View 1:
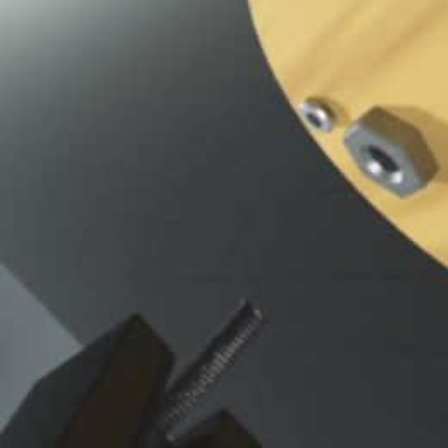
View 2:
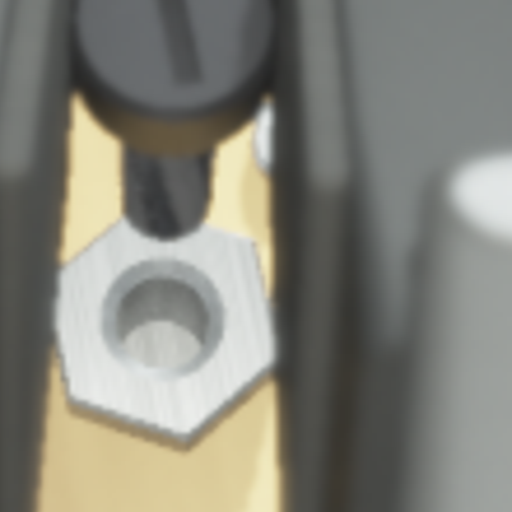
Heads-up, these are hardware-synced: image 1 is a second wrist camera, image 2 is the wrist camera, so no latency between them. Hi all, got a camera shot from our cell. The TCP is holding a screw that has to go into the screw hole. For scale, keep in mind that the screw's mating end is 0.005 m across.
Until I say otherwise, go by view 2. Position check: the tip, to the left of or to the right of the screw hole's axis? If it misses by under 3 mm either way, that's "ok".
ok

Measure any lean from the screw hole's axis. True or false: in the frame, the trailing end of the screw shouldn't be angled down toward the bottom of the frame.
False

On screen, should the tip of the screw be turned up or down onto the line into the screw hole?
up
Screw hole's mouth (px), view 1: (380, 163)
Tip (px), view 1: (255, 311)
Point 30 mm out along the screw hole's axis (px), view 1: (253, 312)
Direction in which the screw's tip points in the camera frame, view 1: [0.65, -0.63, 0.44]
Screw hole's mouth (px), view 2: (162, 319)
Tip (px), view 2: (166, 199)
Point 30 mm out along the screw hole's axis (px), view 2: (166, 190)
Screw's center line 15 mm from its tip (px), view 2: (171, 95)
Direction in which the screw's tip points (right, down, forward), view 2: [-0.01, 0.36, 0.93]
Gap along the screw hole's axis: 29.9 mm
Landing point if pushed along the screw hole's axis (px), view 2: (162, 326)
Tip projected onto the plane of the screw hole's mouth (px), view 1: (381, 163)
